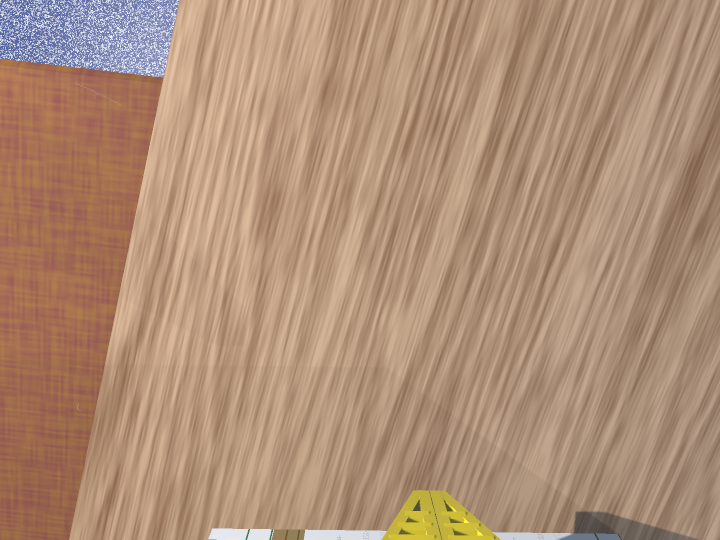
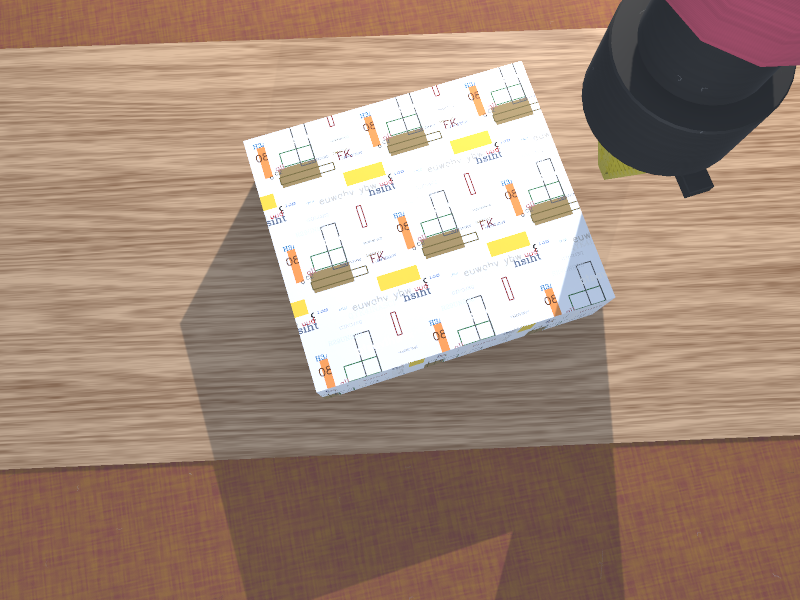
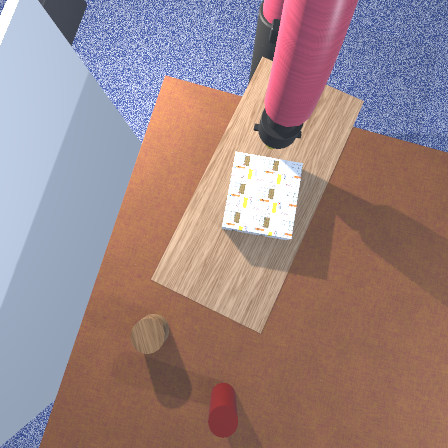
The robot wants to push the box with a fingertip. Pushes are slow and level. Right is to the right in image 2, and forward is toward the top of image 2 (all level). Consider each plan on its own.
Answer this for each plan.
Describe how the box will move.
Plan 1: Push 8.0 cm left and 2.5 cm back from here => It slides along with almost no turn.
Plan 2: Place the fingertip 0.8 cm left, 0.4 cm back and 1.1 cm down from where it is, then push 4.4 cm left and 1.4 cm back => It slides along with almost no turn.
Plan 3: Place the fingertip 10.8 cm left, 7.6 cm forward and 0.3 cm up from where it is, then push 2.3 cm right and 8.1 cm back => It slides, and turns clockwise by about 10° (seen from above).
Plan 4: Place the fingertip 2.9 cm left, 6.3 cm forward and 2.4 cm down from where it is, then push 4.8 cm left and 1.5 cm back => It slides, and turns counterclockwise by about 15° (seen from above).
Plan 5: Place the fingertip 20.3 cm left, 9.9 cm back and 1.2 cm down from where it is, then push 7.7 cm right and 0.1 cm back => It slides, and turns counterclockwise by about 15° (seen from above).
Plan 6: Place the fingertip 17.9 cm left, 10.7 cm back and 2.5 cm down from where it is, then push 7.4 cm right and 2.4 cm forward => It slides, and turns counterclockwise by about 20° (seen from above).
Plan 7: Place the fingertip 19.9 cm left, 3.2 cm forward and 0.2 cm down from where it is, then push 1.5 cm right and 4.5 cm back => It slides, and turns counterclockwise by about 15° (seen from above).
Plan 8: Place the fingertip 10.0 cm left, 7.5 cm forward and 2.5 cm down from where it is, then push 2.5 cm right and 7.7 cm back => It slides, and turns clockwise by about 15° (seen from above).
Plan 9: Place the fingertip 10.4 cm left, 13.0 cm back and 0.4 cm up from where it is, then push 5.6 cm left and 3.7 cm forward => It slides, and turns clockwise by about 20° (seen from above).
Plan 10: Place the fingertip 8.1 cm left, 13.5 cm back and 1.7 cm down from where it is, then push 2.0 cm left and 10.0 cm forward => It slides along with almost no turn.
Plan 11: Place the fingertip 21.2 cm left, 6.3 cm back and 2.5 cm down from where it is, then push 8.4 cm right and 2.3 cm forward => It slides along with almost no turn.
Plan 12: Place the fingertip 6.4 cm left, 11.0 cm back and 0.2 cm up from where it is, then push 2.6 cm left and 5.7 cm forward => It slides along with almost no turn.
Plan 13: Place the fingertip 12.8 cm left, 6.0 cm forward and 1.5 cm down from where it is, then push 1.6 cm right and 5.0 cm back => It slides along with almost no turn.
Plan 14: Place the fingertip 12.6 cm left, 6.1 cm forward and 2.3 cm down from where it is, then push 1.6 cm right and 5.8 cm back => It slides along with almost no turn.
